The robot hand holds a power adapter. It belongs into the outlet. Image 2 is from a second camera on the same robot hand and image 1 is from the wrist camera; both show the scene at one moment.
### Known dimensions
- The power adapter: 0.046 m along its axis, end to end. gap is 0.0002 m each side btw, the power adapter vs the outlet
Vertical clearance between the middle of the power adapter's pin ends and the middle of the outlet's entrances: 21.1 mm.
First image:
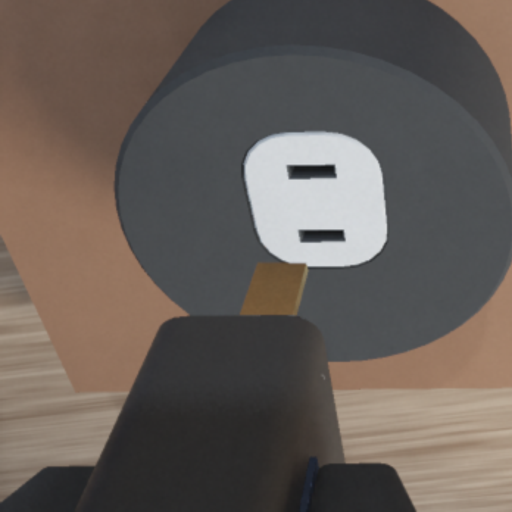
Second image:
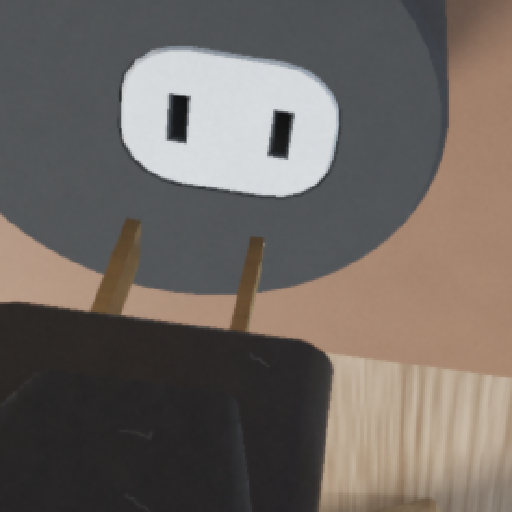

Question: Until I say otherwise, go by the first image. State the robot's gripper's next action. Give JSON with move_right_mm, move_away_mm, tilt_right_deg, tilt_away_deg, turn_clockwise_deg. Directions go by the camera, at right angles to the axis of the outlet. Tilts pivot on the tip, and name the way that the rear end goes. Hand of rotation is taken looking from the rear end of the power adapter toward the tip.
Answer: {"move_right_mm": 0.0, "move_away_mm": 0.1, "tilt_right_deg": 0, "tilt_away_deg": 0, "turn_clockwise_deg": 0}
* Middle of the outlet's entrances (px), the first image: [317, 204]
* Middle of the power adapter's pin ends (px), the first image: [290, 300]
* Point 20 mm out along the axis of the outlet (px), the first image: [292, 295]
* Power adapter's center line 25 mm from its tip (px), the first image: [244, 469]
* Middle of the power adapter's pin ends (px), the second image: [195, 247]
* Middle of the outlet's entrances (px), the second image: [229, 126]
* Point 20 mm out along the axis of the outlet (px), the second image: [196, 240]
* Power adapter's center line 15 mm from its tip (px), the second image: [161, 362]
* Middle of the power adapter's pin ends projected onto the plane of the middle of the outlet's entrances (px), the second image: [230, 127]
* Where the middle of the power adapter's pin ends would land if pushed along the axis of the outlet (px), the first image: [317, 204]
